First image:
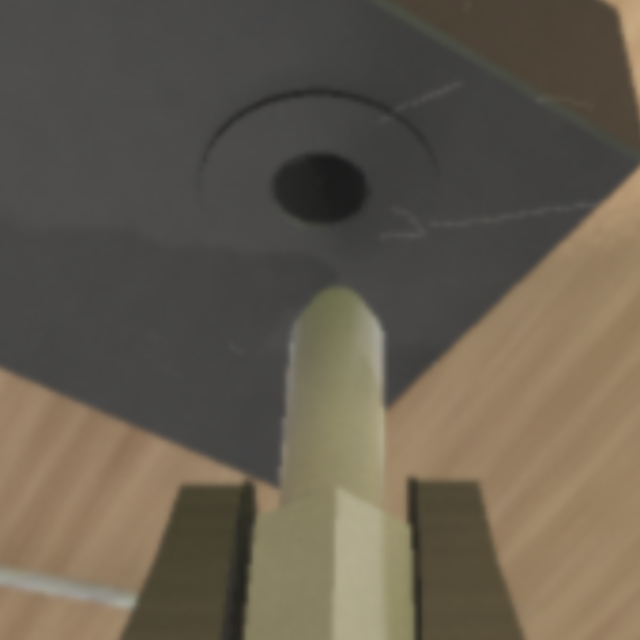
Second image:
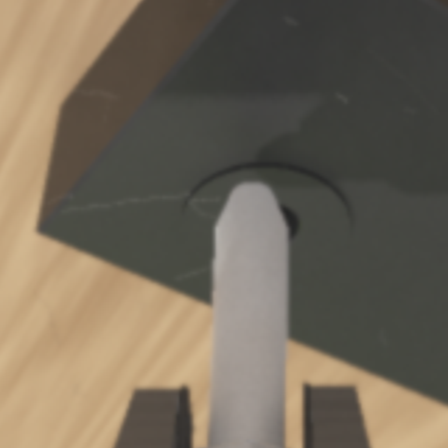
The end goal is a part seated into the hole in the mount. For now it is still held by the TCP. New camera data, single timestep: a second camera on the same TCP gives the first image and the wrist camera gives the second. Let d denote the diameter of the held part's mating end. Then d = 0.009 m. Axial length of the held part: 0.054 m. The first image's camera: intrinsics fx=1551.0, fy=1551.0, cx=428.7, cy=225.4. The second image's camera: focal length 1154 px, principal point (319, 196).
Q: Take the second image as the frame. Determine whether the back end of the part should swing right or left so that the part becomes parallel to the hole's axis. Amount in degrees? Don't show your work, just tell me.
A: 0°
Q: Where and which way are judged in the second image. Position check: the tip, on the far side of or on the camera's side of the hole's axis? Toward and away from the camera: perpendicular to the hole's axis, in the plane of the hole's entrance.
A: Camera's side
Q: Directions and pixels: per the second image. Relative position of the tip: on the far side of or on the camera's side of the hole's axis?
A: Camera's side
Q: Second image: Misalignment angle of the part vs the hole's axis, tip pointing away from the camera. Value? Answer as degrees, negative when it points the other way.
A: -11
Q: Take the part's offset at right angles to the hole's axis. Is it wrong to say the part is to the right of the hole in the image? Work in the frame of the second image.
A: Yes
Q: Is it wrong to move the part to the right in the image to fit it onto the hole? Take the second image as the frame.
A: No
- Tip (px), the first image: (337, 308)
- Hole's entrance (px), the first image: (320, 192)
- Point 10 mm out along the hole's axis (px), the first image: (317, 260)
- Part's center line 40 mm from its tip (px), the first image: (329, 585)
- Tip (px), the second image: (252, 193)
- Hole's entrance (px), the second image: (266, 227)
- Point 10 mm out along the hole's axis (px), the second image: (265, 283)
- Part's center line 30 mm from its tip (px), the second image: (247, 411)
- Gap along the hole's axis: 5 mm
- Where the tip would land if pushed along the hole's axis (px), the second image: (253, 168)
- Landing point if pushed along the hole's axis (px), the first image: (338, 277)
